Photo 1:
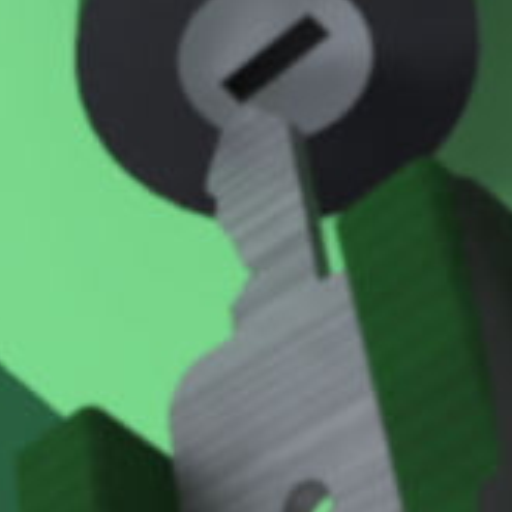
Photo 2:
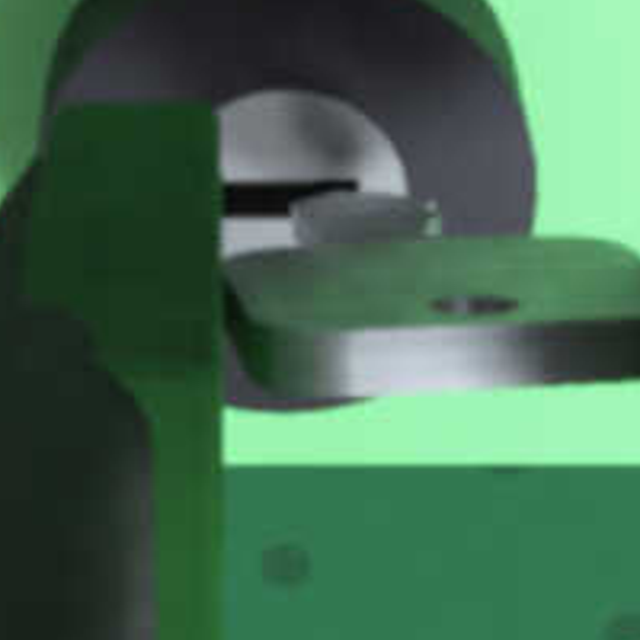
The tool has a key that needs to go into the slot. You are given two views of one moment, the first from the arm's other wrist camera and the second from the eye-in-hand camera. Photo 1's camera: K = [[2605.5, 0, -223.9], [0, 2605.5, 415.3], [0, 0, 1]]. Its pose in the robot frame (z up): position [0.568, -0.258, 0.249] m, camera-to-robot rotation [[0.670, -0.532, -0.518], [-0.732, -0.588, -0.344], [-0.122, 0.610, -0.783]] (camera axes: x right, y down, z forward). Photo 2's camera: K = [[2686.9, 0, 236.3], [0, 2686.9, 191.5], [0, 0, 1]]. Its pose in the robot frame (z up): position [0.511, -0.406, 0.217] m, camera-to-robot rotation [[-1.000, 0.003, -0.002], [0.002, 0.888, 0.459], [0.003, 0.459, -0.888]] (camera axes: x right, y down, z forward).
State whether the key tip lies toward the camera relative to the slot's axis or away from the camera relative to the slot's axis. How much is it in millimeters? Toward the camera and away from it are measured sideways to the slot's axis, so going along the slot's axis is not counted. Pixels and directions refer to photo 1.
Away, 3.2 mm

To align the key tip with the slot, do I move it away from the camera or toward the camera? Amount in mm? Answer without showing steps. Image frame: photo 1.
Toward, 3.2 mm

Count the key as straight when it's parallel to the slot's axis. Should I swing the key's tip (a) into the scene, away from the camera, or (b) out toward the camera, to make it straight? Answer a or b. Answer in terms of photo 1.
a

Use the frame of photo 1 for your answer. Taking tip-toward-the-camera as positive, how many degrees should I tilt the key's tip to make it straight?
-18 degrees

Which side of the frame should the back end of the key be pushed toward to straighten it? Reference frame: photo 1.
Left

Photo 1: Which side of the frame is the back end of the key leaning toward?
Right

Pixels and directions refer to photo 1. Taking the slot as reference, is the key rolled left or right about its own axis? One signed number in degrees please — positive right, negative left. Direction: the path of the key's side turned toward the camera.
0

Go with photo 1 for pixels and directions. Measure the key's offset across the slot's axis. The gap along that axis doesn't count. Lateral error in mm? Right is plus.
-2.3 mm
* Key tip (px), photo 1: (245, 121)
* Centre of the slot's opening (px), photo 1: (274, 59)
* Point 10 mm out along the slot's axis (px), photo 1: (278, 130)
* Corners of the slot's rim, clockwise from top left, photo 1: (218, 83), (308, 11), (331, 34), (241, 104)
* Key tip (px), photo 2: (354, 208)
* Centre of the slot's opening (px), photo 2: (285, 199)
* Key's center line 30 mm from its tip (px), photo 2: (456, 317)
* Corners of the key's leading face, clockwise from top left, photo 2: (333, 192), (374, 190), (375, 223), (333, 225)
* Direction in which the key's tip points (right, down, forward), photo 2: [-0.11, -0.16, 0.98]
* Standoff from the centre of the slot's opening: 3.1 mm
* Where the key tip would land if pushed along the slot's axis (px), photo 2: (351, 182)
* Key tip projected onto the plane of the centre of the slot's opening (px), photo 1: (244, 99)
